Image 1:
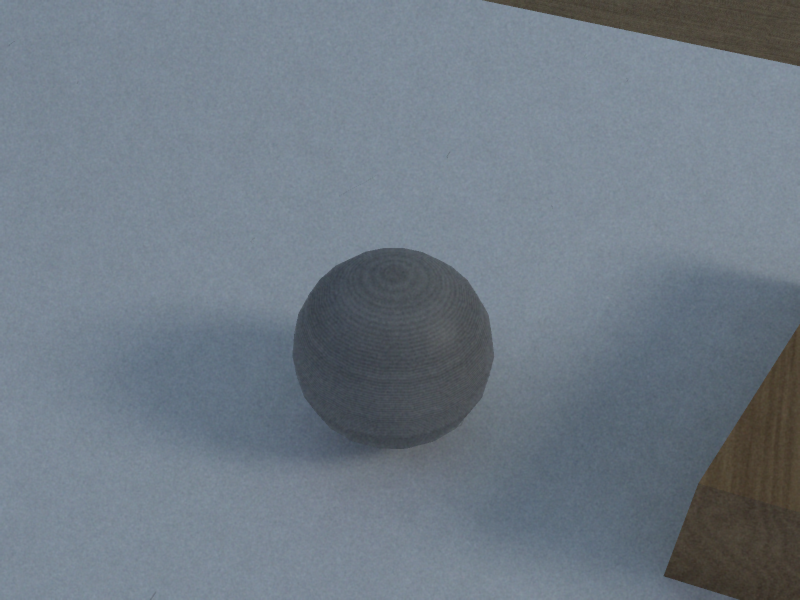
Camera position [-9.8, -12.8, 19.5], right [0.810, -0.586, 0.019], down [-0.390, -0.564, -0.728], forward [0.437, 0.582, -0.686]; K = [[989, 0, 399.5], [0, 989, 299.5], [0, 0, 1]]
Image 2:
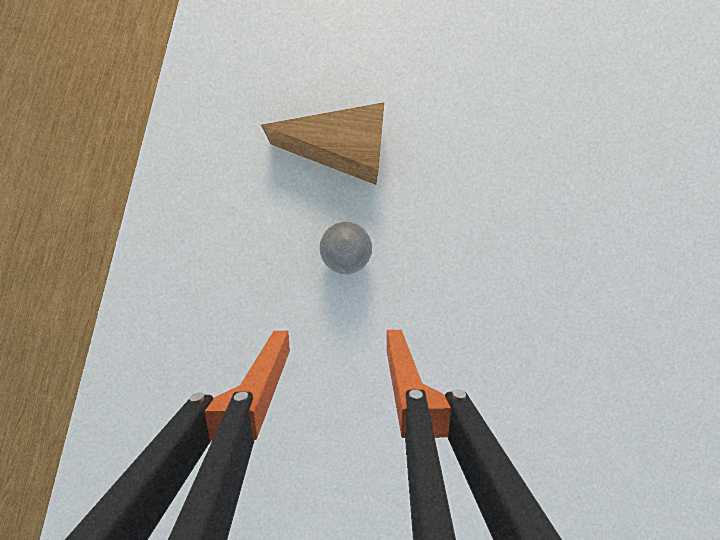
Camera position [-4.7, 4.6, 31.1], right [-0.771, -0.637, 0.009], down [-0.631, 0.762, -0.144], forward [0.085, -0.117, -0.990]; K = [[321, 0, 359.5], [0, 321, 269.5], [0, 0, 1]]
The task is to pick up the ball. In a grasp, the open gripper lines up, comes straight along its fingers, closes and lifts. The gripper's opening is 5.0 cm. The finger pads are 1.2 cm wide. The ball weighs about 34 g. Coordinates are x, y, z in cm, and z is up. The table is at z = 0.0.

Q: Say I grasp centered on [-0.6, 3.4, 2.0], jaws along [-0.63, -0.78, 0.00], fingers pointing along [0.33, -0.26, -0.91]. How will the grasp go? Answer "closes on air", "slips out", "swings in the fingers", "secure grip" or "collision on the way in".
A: collision on the way in
